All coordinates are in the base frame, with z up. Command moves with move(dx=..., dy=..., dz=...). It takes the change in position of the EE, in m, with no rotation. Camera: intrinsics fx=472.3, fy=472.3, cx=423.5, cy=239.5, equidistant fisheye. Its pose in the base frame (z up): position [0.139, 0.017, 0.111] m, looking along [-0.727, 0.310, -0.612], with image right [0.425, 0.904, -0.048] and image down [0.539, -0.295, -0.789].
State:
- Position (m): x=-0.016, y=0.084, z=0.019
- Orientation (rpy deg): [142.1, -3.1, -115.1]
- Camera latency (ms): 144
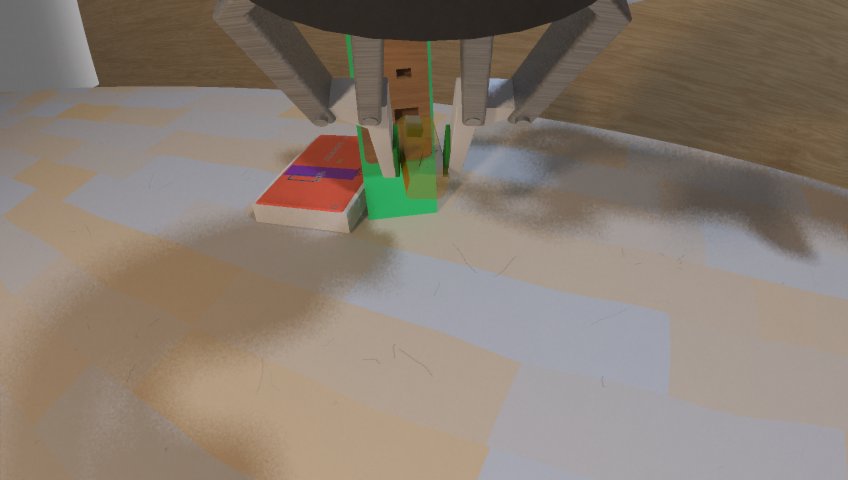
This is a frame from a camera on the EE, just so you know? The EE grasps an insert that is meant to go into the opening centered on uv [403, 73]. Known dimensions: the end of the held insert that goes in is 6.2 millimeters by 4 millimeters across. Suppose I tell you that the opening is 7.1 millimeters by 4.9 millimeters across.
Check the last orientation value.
[142.1, -3.1, -115.1]
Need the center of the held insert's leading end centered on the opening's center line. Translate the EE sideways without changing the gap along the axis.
move(dx=0.000, dy=0.000, dz=0.012)
